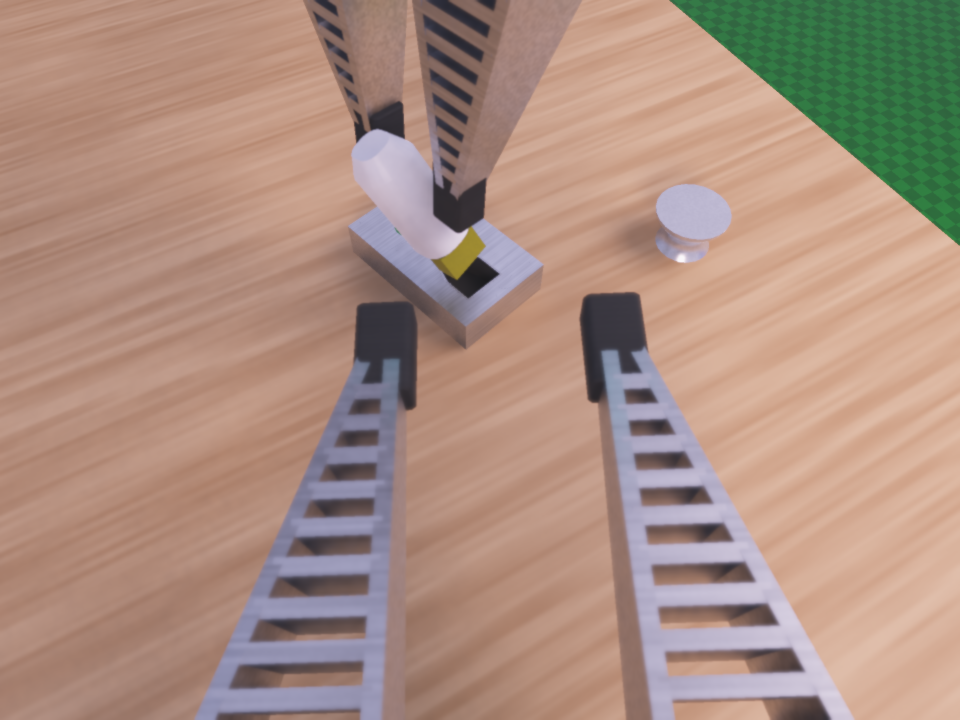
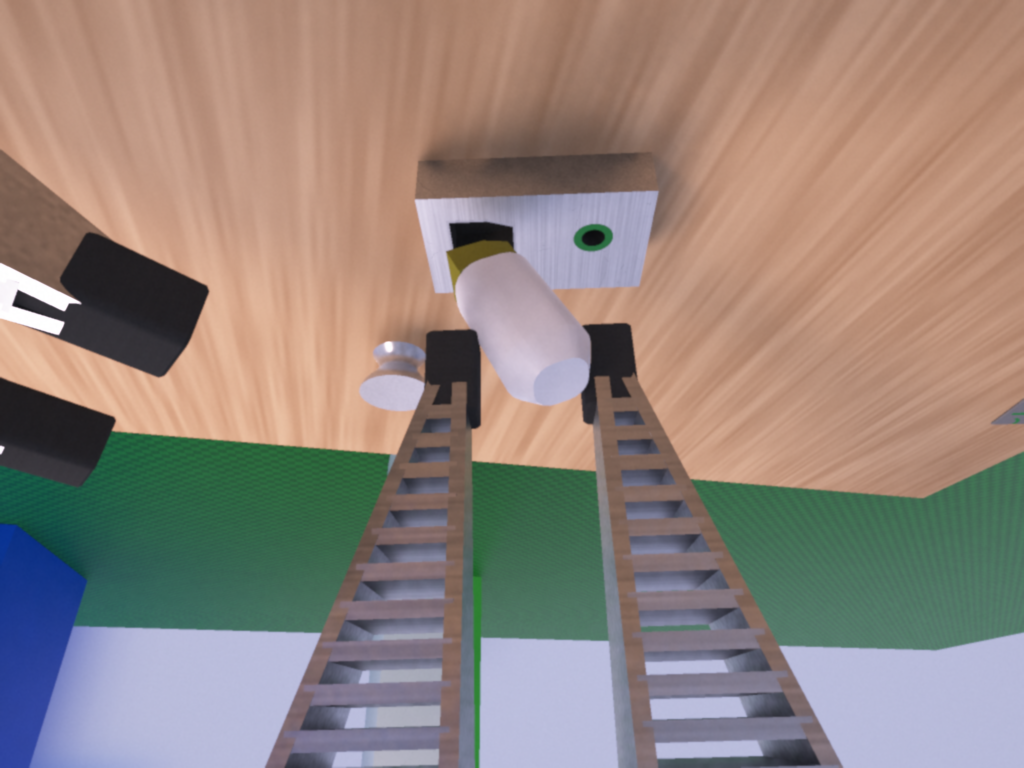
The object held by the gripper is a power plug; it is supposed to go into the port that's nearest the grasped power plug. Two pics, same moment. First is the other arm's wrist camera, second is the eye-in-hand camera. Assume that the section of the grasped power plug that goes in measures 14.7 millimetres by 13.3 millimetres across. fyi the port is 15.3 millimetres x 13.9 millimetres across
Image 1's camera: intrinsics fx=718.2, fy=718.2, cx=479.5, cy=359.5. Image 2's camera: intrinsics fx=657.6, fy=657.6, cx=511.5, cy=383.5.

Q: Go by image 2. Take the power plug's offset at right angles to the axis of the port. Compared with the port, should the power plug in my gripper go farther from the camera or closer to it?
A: It should go farther from the camera.
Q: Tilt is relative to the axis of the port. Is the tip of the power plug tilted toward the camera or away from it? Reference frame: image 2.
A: away
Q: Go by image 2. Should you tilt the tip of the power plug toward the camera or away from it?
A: toward
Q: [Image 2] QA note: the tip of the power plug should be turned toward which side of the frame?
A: Right
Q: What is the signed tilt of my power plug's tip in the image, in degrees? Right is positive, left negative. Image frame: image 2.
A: -20°
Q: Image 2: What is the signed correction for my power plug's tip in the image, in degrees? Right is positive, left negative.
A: 20°
